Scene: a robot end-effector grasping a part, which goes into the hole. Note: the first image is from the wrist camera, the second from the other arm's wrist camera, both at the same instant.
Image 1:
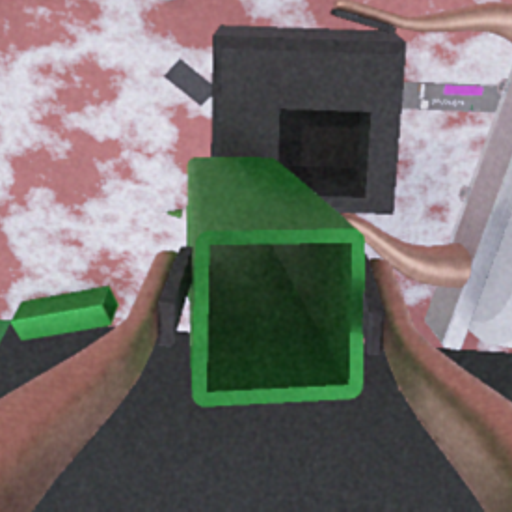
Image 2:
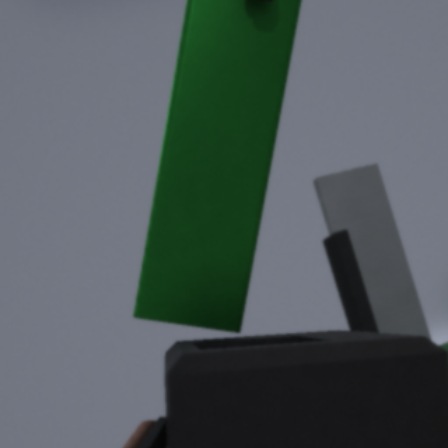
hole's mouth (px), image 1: [323, 153]
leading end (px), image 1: [232, 202]
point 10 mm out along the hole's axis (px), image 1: [326, 169]
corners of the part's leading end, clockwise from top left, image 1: [187, 157], [277, 157], [275, 246], [185, 248]
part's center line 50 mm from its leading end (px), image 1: [259, 267]
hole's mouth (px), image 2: [256, 341]
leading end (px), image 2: [186, 317]
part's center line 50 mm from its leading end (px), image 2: [230, 70]
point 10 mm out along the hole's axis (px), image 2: [253, 283]
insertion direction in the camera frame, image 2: [0.06, 1.00, -0.04]
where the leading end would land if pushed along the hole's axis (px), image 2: [187, 340]
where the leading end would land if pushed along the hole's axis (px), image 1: [233, 194]
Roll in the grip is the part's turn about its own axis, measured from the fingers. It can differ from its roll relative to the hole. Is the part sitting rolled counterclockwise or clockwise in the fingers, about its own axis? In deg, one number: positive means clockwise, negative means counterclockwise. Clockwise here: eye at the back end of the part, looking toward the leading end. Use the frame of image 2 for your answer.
-0.9
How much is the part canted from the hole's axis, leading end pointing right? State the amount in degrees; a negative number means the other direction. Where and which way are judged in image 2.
-12.8
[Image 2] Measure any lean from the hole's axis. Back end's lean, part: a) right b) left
a
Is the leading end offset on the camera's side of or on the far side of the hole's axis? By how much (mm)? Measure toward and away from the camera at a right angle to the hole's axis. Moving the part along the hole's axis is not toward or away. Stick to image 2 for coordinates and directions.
far side, 18.9 mm
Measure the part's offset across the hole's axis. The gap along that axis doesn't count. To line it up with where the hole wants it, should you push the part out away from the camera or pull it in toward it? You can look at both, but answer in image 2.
Pull in
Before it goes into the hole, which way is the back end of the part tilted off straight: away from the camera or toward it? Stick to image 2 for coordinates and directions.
The back end is tilted 7.7° toward the camera.
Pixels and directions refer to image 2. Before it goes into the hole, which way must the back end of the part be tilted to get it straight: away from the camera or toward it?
The back end must be tilted 7.7° away from the camera.
